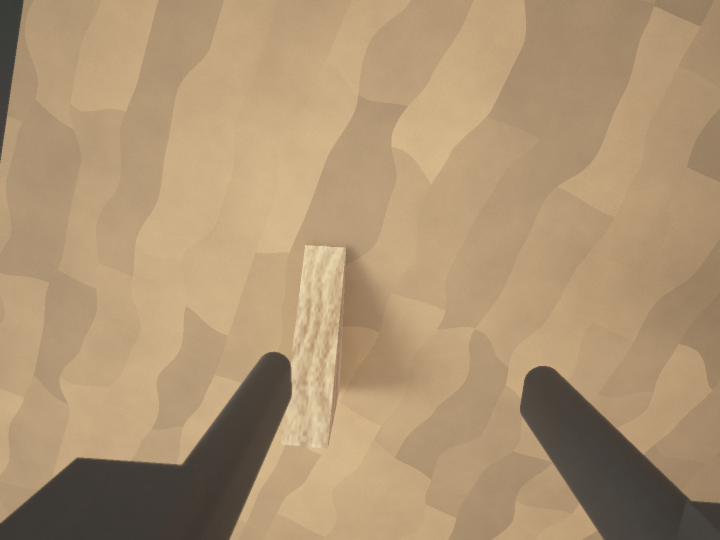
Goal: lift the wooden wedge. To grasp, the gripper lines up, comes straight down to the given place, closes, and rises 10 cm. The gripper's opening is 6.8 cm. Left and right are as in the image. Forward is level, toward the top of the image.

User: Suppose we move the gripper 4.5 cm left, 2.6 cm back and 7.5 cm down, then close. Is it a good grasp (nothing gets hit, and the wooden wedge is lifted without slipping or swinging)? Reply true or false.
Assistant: true

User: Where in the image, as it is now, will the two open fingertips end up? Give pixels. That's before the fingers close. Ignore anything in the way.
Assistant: (251, 344) and (372, 350)

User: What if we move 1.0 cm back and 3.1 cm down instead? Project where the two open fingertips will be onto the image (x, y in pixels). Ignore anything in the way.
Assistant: (313, 359) and (483, 368)

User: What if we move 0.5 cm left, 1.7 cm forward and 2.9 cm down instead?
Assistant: (297, 297) and (477, 305)

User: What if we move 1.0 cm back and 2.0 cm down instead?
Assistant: (307, 375) and (493, 385)

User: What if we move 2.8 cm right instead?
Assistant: (384, 382) and (620, 396)

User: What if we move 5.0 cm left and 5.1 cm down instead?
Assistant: (216, 315) and (361, 322)

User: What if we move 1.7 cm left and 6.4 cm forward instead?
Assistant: (217, 158) and (482, 163)

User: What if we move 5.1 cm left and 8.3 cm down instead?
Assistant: (243, 295) and (362, 300)

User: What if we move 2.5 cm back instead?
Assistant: (295, 450) and (511, 464)
